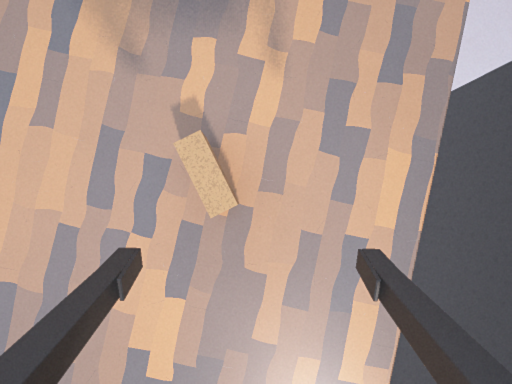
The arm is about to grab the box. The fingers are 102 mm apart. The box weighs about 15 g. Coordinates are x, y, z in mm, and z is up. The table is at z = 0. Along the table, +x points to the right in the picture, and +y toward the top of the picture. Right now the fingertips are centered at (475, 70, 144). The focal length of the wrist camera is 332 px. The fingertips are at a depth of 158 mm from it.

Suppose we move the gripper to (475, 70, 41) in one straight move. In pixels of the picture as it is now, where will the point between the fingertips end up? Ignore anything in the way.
(250, 231)

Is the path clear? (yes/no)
yes
